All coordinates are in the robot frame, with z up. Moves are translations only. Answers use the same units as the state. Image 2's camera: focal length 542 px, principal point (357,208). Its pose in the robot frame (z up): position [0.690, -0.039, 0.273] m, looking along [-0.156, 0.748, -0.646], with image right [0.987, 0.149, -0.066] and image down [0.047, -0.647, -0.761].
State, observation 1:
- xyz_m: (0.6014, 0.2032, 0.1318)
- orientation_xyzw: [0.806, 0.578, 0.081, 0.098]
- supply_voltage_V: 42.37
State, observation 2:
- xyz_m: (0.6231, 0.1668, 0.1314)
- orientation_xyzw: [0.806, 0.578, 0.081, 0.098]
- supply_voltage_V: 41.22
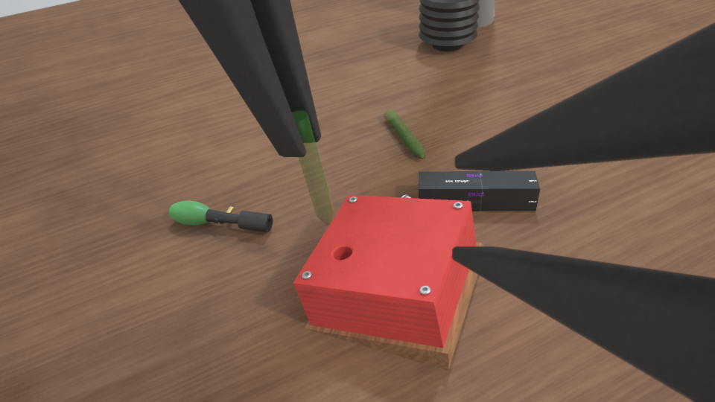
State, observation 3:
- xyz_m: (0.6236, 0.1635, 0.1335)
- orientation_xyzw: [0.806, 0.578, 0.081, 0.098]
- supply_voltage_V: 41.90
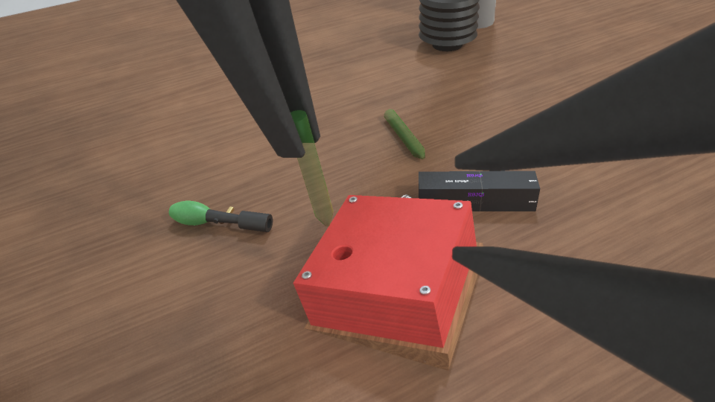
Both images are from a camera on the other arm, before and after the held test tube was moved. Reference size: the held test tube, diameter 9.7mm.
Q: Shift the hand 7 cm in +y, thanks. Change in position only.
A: (0.0000, 0.0700, 0.0000)
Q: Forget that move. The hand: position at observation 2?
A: (0.6231, 0.1668, 0.1314)
